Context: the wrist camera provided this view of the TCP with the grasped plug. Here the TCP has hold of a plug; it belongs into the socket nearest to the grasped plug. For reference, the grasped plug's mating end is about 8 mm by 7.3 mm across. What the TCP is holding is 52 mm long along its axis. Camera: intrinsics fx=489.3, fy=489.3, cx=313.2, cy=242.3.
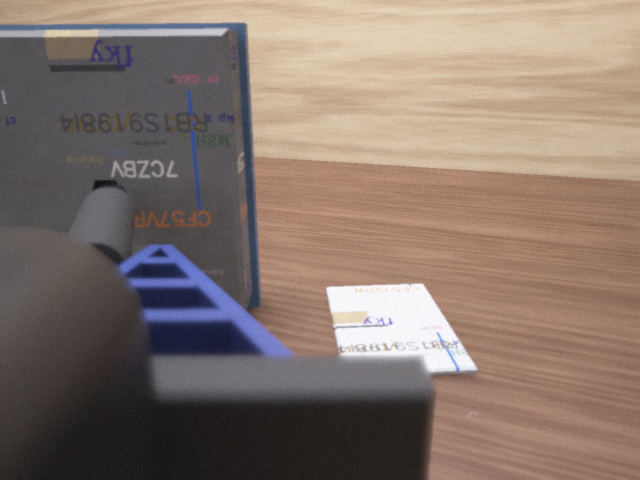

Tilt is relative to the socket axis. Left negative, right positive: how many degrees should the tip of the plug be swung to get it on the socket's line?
17°
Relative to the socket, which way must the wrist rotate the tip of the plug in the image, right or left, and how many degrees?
Right, 17 degrees
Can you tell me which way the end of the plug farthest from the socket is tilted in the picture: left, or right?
Right
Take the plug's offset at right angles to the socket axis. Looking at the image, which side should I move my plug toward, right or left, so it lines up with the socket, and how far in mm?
Left, 4.2 mm
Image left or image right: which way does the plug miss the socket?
Image right
